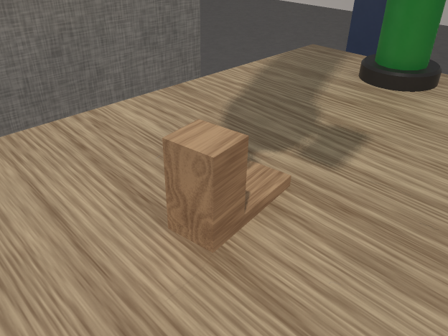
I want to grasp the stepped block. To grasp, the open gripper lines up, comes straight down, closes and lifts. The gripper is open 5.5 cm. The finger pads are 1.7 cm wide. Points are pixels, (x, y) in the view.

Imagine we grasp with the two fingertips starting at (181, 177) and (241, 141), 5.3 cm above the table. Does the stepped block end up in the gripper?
Yes
